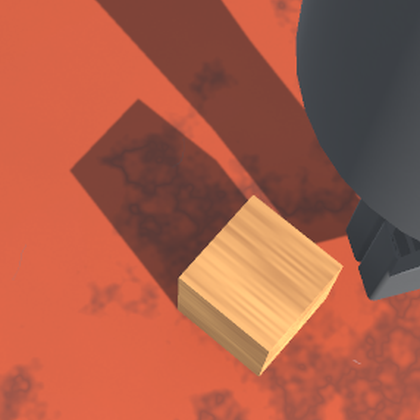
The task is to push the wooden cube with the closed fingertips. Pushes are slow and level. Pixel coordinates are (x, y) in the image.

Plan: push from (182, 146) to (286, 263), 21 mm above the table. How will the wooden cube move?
It slides, and turns clockwise by about 45° (seen from above).
